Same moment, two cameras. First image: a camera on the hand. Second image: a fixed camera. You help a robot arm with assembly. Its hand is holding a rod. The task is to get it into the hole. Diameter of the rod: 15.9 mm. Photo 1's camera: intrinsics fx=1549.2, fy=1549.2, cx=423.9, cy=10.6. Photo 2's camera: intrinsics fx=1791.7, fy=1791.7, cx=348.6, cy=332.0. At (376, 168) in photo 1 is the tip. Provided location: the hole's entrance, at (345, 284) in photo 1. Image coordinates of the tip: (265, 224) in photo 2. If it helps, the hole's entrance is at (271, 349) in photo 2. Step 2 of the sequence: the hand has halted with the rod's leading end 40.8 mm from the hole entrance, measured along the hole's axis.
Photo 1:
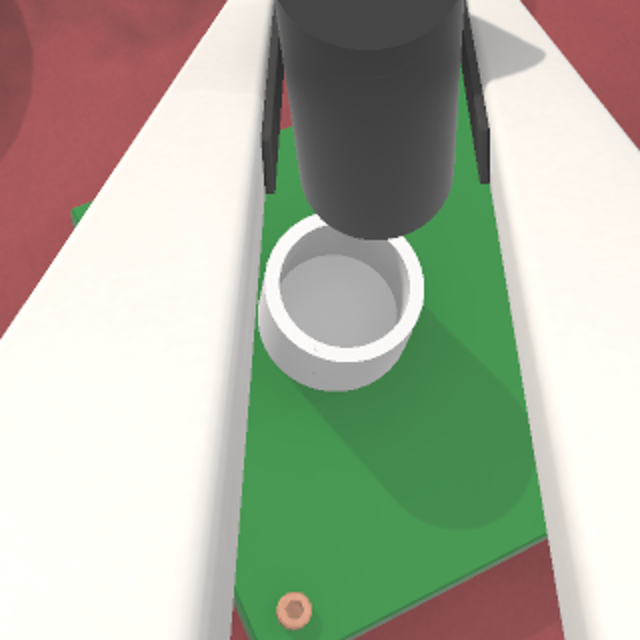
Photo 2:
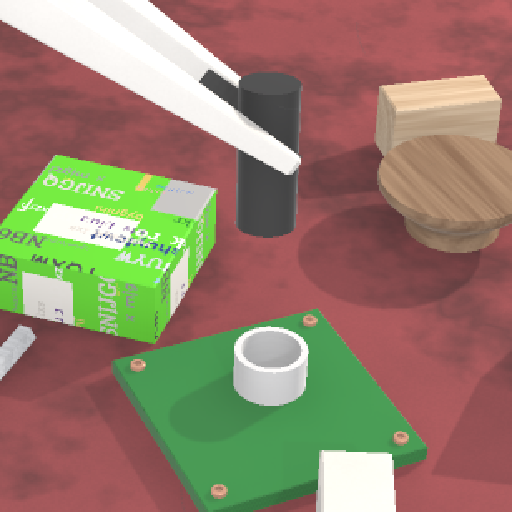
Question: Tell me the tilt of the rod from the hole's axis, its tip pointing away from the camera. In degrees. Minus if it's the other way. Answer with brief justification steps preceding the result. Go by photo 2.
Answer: If it were straight, the rod would be seen about 55° from end-on
It's seen about 65° from end-on
Its upper end leans 65 - 55 = 10° further from the camera, so its tip points nearer to the camera
So: -10
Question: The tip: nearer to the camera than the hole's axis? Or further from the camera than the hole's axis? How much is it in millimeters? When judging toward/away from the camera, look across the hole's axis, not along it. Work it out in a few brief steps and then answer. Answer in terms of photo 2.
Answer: Photo 2: tip at (265, 224), hole at (271, 349)
Photo 1: tip at (376, 168), hole at (345, 284)
Let g be the gap along the axis, d the offset away from photo 2's camera, and s the offset to the right in photo 2
s ≈ -3.2 mm
In photo 2 it looks 32.9 mm out along the axis: 0.78 g + 0.62 d = 32.9
In photo 1 it looks -0.7 mm across the axis (right is positive): -0.96 d - 0.28 s = -0.7
Solving: g = 40.9 mm, d = 1.7 mm
So: 1.7 mm further
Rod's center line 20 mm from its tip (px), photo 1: (373, 77)
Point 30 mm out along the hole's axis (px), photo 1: (378, 184)
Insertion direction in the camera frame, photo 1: [-0.17, 0.51, 0.84]
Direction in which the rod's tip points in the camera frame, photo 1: [-0.01, 0.51, 0.86]
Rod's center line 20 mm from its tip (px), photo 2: (267, 154)
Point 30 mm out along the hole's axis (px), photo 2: (276, 261)
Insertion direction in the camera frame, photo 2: [-0.07, 0.79, 0.61]
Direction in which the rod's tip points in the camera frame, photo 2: [-0.05, 0.87, 0.48]
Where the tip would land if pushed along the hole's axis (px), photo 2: (259, 345)
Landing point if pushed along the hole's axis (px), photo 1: (331, 307)
